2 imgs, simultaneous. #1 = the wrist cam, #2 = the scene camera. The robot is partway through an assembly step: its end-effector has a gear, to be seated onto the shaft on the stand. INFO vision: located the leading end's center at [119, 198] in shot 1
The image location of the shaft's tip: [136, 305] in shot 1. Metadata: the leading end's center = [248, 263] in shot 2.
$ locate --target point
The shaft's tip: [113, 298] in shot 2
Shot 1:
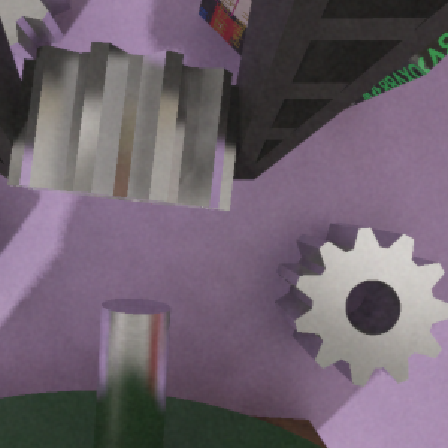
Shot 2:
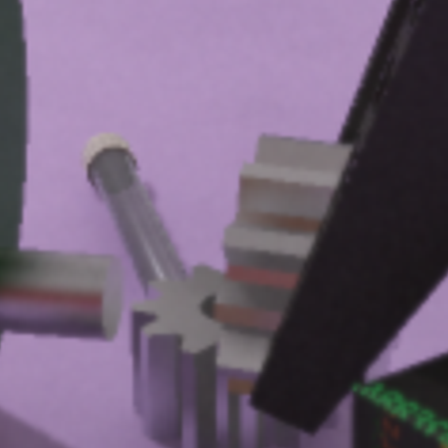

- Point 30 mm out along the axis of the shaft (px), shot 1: [145, 144]
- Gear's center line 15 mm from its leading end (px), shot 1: [129, 114]
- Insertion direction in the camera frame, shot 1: [-0.05, 1.00, -0.02]
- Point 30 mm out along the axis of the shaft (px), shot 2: [312, 314]
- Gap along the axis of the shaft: 19.8 mm
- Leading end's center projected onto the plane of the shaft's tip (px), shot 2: [118, 253]
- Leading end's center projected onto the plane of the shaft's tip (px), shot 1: [113, 311]
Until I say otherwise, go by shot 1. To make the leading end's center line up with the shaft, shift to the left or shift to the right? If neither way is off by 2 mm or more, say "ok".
Right
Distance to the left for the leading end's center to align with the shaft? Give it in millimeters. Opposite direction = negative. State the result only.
-4.0
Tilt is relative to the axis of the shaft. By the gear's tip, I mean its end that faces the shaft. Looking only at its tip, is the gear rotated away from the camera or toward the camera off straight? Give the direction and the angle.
Toward the camera, 2°
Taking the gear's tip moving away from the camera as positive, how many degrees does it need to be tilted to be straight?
2°
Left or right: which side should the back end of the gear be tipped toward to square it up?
Left
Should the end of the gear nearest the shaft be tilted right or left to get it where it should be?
right
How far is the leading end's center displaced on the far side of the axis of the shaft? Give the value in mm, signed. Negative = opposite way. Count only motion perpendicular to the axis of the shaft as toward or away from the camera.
-5.4
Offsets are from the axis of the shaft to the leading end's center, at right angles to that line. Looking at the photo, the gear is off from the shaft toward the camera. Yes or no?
Yes
